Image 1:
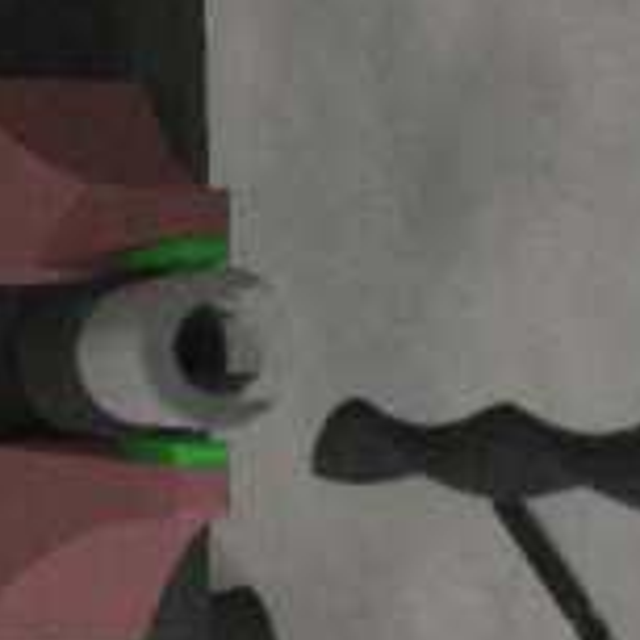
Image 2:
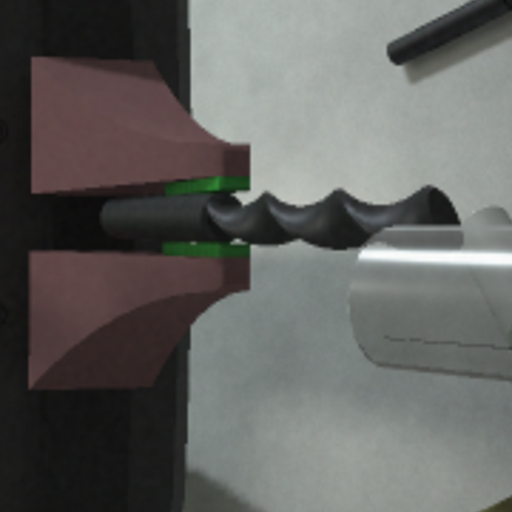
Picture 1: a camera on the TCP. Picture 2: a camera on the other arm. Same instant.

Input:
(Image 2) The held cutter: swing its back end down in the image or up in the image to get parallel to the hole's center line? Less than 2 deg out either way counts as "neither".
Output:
neither
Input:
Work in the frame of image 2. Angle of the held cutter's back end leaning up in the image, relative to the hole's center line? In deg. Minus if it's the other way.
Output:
1
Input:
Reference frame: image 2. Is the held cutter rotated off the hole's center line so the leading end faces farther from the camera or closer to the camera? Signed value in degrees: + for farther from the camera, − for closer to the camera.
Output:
-16
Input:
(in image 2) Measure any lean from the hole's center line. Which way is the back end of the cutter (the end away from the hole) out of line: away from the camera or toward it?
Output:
Away from the camera
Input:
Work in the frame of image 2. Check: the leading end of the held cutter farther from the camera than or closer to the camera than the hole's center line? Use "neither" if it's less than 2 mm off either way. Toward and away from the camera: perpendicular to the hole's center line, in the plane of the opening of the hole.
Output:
farther
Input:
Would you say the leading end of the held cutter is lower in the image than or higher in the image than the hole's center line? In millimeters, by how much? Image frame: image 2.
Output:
higher, 7.0 mm
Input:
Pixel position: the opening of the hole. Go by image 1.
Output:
x=220, y=347
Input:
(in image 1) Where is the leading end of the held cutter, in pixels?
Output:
x=333, y=438
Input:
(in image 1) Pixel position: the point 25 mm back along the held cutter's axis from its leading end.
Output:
x=562, y=454
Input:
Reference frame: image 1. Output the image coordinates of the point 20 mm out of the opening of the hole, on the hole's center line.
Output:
x=311, y=339
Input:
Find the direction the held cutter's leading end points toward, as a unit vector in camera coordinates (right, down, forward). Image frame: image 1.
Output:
[-0.37, 0.00, 0.93]
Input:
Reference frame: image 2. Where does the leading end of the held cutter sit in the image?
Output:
x=445, y=219
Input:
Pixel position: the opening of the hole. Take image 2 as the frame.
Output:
x=391, y=297
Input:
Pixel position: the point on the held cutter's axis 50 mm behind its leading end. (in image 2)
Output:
x=216, y=218
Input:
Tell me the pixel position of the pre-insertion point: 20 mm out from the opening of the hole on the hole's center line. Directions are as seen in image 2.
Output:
x=239, y=289
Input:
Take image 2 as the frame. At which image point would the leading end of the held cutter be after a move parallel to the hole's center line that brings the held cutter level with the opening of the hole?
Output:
x=451, y=219
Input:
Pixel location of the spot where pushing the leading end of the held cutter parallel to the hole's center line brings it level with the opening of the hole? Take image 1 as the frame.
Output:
x=330, y=438
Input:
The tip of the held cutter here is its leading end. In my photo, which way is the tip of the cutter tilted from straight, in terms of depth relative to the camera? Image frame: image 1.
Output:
Toward the camera
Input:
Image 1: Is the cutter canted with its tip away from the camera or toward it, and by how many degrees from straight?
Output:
Tip toward the camera, 16°
